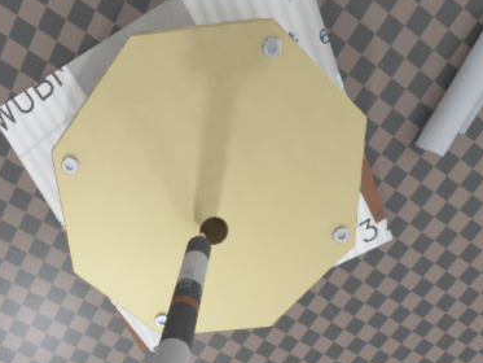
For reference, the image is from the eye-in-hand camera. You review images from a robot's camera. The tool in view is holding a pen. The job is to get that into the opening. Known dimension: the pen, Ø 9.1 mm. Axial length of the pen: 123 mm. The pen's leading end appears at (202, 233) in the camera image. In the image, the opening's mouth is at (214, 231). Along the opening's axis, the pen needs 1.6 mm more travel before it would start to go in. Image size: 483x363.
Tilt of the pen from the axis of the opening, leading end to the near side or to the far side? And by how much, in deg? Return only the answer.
1° to the near side
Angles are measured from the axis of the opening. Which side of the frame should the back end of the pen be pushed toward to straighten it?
Right
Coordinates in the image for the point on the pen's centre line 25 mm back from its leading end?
(195, 260)
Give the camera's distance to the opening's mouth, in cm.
22.8 cm
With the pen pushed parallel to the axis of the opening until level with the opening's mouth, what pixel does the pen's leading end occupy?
(202, 231)
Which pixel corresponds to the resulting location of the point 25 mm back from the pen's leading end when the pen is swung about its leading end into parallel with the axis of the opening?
(207, 256)
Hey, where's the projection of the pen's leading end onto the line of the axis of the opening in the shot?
(214, 232)
